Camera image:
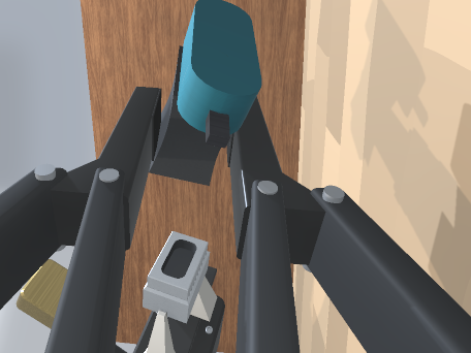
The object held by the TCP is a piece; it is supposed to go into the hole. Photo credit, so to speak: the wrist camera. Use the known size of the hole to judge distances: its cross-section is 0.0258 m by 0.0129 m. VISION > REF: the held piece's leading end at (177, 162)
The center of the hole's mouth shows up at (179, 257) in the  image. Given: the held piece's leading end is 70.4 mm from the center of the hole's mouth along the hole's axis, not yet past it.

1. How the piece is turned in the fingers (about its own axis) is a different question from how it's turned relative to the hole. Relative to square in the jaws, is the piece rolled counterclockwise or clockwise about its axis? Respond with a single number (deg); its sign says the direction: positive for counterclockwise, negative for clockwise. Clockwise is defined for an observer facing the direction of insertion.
1
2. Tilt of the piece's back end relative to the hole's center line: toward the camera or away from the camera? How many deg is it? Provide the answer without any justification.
13° toward
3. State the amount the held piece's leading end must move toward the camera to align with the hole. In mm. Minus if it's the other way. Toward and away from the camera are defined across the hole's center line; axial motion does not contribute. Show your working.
Tip at (177, 162), hole at (179, 257)
Gap along the axis ≈ 70.4 mm
Pushed straight in, it lands at (168, 280)
Its miss has a component of 23.8 px toward the camera
Scale that way ≈ 1.59 px/mm
Offset = 23.8 / 1.59 = 15.0 mm
=> -15.0
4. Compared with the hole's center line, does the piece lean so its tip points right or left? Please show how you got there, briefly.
Tip at (177, 162)
50 mm back along its center line: (217, 59)
If it were straight, that would be at (186, 39)
The difference has a component of 31.8 px right
At about 3.08 px/mm, that's 31.8 / 3.08 = 10.3 mm
Its back end leans asin(10.3 / 50) = 12° that way, so its tip points left
=> left
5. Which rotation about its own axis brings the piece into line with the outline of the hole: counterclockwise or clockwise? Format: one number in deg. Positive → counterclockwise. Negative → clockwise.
-19
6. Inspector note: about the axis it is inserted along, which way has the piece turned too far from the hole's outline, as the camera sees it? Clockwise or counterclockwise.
counterclockwise
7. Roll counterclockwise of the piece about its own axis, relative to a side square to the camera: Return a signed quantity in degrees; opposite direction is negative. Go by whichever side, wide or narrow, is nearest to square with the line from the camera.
12
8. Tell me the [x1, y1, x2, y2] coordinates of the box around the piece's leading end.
[166, 145, 187, 180]
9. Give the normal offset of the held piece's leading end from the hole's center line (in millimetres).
15.6
